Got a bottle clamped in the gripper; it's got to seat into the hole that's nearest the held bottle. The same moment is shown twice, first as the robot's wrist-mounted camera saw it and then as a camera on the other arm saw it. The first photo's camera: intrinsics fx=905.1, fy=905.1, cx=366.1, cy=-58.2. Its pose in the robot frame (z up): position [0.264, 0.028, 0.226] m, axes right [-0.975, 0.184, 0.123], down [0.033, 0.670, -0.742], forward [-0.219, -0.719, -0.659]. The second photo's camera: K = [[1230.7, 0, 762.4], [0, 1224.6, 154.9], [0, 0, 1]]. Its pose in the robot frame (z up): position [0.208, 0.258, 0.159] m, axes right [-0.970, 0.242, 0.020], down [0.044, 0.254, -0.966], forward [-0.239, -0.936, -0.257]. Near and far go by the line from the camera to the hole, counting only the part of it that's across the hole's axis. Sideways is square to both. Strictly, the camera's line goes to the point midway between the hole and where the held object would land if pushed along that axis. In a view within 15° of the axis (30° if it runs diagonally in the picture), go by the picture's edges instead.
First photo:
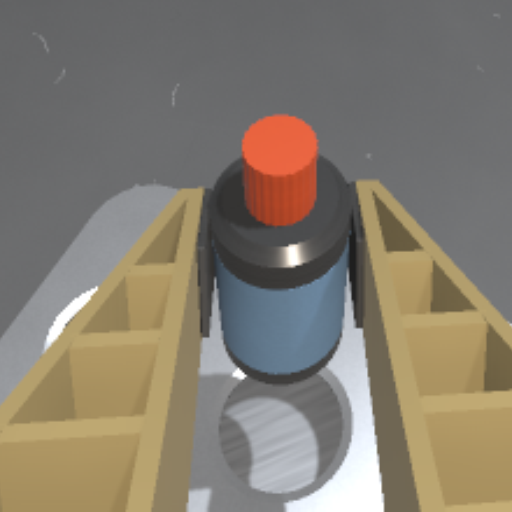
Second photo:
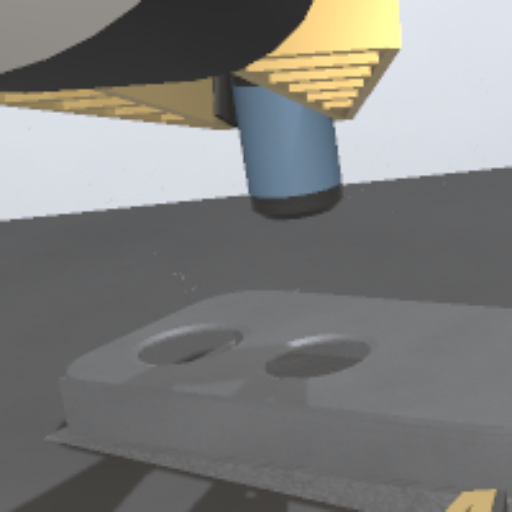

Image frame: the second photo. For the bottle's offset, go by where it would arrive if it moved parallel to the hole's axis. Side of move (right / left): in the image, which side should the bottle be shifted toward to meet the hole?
Left

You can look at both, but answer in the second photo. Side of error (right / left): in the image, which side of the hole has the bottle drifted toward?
Right

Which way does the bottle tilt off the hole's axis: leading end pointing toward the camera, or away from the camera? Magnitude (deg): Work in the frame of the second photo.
0 deg
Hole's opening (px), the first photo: (281, 422)
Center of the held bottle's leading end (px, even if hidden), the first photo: (282, 329)
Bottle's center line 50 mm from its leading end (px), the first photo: (279, 155)
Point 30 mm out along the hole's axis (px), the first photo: (279, 352)
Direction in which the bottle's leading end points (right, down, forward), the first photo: [-0.05, 0.77, 0.64]
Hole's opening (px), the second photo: (317, 355)
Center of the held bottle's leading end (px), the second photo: (299, 209)
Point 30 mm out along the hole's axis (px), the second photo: (300, 240)
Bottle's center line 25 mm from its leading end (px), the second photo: (284, 109)
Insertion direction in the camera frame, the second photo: [0.05, 0.97, 0.23]
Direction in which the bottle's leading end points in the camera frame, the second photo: [0.05, 0.97, 0.23]
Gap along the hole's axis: 38 mm
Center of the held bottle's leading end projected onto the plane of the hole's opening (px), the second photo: (320, 354)
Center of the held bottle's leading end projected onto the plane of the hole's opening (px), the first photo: (284, 420)
